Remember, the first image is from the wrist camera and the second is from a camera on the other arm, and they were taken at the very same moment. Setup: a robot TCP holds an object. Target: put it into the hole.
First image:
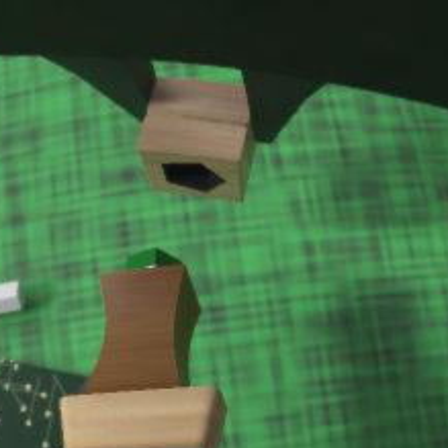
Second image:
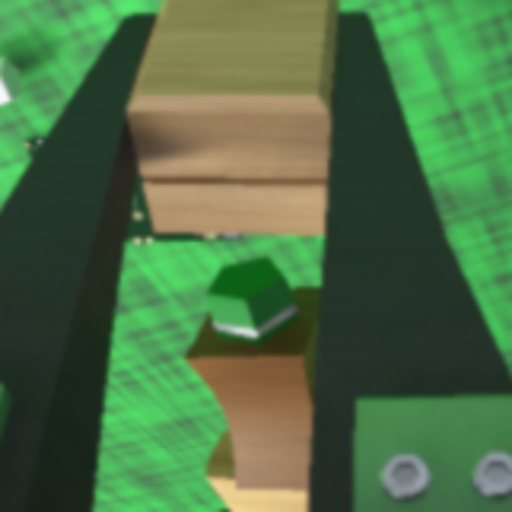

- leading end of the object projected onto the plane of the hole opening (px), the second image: (226, 167)
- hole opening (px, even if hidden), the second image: (254, 174)
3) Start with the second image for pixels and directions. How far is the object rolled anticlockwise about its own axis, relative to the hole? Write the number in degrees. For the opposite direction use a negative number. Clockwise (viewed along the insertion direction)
7
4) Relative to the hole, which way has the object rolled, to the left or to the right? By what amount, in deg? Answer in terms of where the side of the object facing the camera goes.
left, 7°
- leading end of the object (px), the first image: (154, 263)
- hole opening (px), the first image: (192, 176)
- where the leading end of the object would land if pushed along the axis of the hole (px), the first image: (176, 176)
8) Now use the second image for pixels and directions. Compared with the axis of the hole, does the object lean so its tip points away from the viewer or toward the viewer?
away
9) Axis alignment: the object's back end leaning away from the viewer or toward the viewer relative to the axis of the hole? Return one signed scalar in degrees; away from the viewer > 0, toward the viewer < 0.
-19
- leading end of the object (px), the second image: (244, 278)
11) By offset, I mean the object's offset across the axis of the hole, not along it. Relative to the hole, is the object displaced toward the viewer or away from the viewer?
Away from the viewer
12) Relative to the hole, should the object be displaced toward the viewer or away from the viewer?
Toward the viewer
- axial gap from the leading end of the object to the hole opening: 25 mm
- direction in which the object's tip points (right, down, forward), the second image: [-0.20, -0.93, -0.32]
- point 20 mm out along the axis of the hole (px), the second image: (267, 263)
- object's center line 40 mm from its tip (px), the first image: (143, 407)
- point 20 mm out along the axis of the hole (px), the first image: (175, 245)
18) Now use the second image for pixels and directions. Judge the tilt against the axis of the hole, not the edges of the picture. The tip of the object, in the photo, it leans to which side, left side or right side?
left
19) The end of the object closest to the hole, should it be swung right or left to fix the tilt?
It should be swung right.
